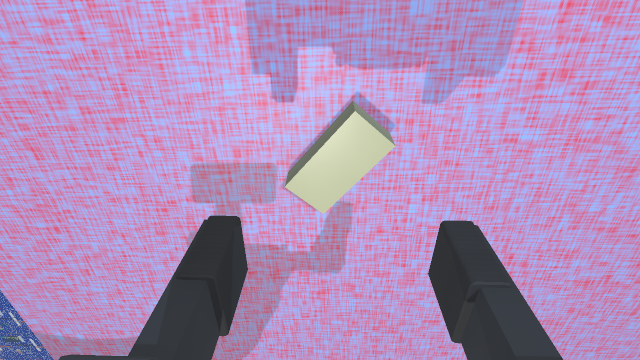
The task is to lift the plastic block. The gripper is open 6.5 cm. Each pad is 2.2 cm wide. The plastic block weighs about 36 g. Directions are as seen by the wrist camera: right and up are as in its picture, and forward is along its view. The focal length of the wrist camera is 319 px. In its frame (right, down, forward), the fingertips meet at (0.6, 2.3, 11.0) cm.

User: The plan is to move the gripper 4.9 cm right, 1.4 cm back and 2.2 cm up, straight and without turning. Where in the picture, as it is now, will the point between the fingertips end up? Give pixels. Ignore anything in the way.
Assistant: (503, 184)

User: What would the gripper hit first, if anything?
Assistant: Nothing

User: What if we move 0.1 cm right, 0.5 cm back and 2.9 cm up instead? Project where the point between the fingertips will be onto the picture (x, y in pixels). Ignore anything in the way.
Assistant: (341, 162)

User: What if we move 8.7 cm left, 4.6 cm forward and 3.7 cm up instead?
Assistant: (154, 151)

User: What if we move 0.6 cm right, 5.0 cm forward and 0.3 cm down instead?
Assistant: (345, 231)

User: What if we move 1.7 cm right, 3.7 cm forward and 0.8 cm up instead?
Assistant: (371, 212)

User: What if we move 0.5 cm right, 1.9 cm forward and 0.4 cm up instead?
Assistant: (347, 226)

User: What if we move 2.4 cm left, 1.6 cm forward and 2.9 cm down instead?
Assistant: (276, 312)

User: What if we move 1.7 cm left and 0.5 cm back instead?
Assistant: (286, 250)

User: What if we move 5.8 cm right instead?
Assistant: (505, 246)
